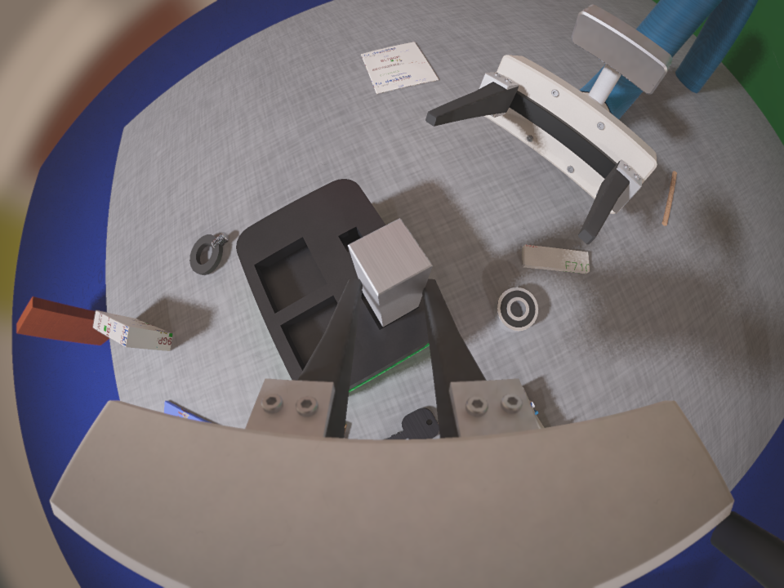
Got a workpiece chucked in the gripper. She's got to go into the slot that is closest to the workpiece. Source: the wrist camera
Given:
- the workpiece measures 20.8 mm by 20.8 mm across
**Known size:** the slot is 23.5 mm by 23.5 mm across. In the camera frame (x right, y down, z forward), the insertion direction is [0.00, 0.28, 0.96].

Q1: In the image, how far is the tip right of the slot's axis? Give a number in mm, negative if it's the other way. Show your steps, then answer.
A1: Tip at [390, 299], slot at [388, 299]
Gap along the axis ≈ 0.2 mm
Pushed straight in, it lands at [390, 300]
Its miss has a component of 2.4 px right
Scale that way ≈ 1.94 px/mm
Offset = 2.4 / 1.94 = 1.2 mm
So: +1.2

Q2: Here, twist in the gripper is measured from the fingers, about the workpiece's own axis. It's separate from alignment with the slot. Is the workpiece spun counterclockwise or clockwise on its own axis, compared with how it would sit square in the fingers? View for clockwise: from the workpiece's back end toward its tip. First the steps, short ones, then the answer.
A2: Across its tip, its midline runs from [373, 309] to [407, 290]
Square in the fingers, that would run from [371, 299] to [409, 299]
So it's rolled about 30° counterclockwise
So: counterclockwise

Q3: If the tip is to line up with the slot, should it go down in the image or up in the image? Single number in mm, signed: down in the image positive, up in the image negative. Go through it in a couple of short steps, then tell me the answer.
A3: Tip at [390, 299], slot at [388, 299]
Gap along the axis ≈ 0.2 mm
Pushed straight in, it lands at [390, 300]
Its miss has a component of 0.7 px down in the image
Scale that way ≈ 1.87 px/mm
Offset = 0.7 / 1.87 = 0.4 mm
So: -0.4

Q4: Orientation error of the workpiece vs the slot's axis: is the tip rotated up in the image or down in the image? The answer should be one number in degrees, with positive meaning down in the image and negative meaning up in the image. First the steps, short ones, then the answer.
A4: Tip at [390, 299]
50 mm back along its center line: [389, 264]
If it were straight, that would be at [389, 264]
The difference has a component of 0.2 px down in the image
At about 2.58 px/mm, that's 0.2 / 2.58 = 0.1 mm
Its back end leans asin(0.1 / 50) = 0° that way
So: 0

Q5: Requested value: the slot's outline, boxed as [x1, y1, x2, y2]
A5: [357, 270, 419, 330]

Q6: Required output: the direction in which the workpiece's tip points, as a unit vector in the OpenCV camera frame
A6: [0.00, 0.27, 0.96]
